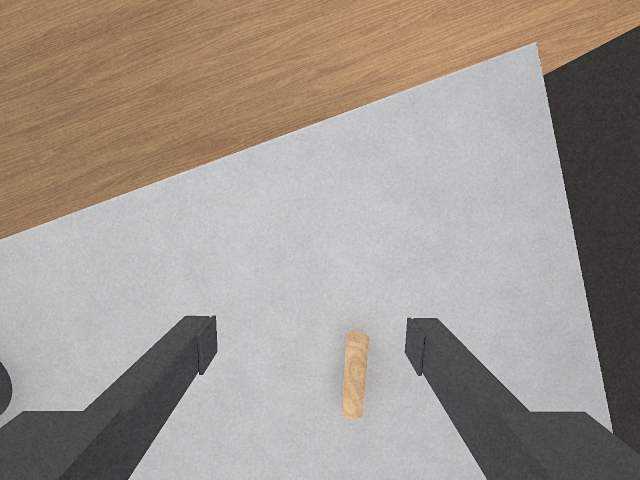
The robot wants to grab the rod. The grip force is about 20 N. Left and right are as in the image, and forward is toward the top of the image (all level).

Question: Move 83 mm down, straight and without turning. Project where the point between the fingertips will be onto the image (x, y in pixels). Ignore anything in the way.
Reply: (313, 280)

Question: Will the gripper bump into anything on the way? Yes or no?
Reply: No

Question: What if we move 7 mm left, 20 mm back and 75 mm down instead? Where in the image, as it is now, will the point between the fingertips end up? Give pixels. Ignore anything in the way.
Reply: (303, 309)

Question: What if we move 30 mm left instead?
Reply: (250, 334)

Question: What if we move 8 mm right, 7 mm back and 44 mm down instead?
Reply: (325, 309)

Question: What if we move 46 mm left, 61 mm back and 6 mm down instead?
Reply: (227, 434)
